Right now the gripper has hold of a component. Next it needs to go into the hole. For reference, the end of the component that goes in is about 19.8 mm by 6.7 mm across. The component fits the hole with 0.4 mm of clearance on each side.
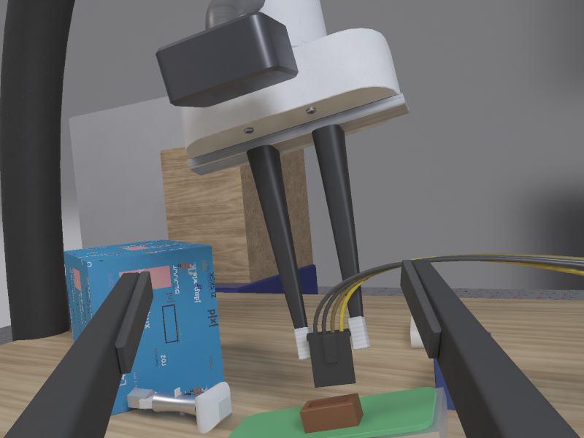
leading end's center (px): [335, 383]
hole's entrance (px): [328, 401]
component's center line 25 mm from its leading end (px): [328, 332]
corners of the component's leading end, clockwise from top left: [315, 383], [355, 379], [356, 383], [314, 388]
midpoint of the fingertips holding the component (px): [334, 353]
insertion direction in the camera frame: [0.25, 0.97, 0.00]
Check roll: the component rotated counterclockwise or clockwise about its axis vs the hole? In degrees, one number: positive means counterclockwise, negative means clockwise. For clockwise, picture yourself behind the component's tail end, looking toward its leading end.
13
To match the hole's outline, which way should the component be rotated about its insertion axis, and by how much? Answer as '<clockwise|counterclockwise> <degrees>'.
clockwise 13
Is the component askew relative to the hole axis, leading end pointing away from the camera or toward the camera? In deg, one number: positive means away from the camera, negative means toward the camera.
2
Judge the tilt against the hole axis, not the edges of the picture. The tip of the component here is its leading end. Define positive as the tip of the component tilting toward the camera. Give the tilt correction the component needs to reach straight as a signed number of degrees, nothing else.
2
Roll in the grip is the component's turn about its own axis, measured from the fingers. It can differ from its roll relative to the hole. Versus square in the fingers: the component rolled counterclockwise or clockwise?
counterclockwise
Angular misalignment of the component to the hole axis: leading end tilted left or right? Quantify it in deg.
left, 7°
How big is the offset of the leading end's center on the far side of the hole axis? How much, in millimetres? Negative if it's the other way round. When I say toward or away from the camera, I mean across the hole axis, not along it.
-0.7
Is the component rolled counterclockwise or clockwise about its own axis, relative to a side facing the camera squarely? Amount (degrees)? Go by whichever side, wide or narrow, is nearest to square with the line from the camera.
clockwise, 2°
